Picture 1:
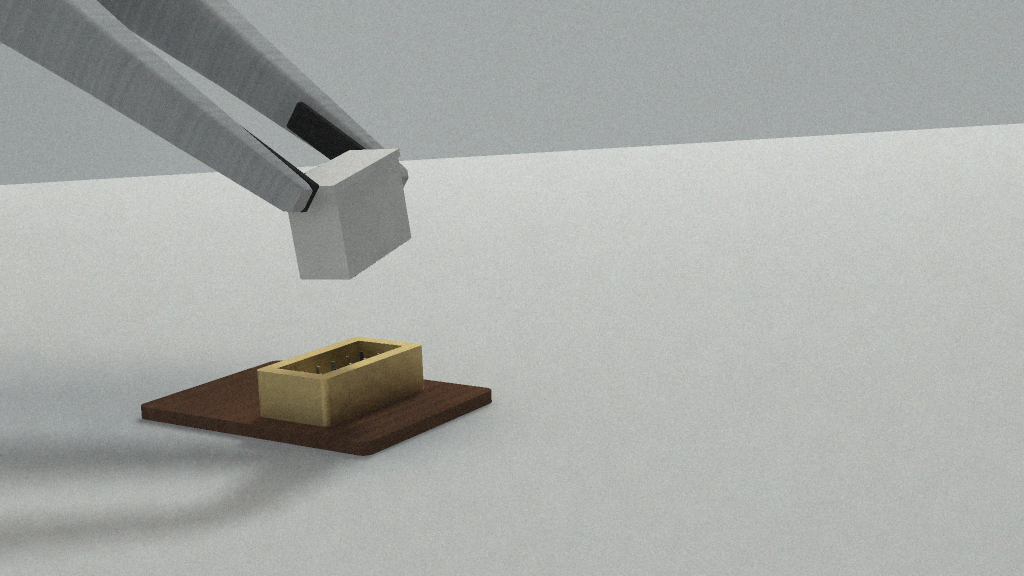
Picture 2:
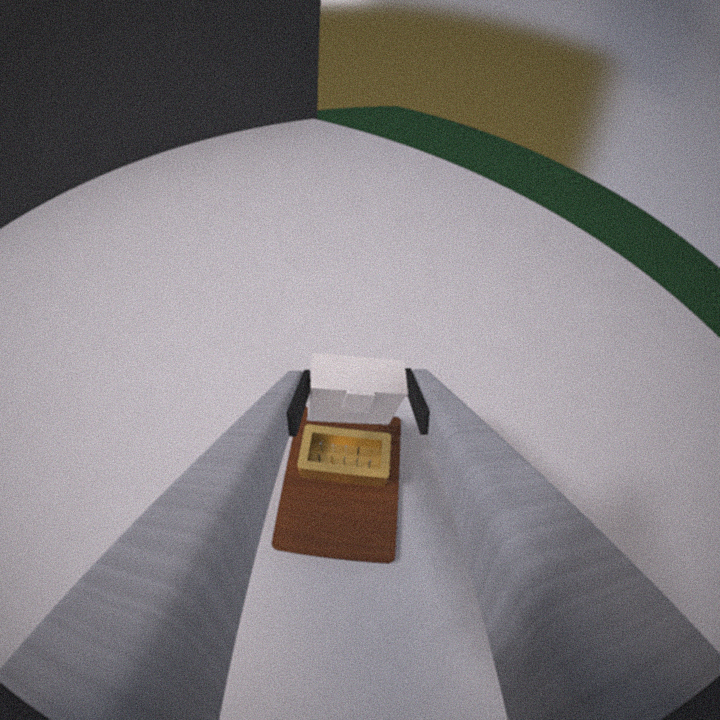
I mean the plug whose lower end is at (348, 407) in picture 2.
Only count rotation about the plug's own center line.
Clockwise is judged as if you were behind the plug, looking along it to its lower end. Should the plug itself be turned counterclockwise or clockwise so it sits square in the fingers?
Clockwise
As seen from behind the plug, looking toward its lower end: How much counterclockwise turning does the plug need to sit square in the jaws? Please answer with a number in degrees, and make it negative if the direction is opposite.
-2
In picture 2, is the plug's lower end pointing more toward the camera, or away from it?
Away
